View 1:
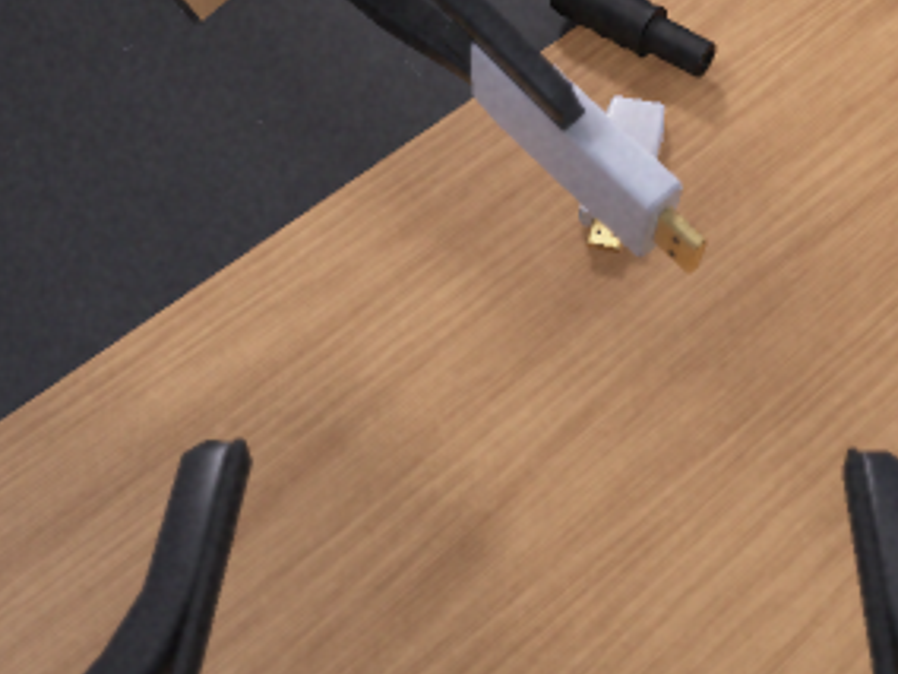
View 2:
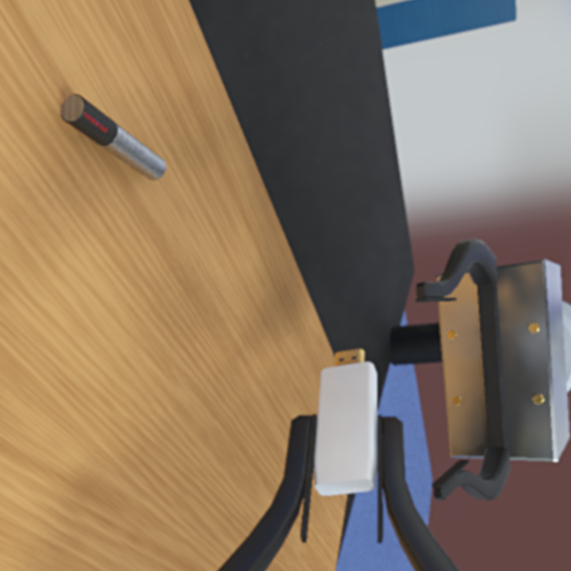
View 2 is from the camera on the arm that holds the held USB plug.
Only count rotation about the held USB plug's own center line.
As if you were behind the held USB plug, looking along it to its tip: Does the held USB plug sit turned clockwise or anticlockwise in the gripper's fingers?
anticlockwise
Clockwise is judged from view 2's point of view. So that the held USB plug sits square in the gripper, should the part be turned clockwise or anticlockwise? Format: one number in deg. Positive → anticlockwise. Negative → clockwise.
-14
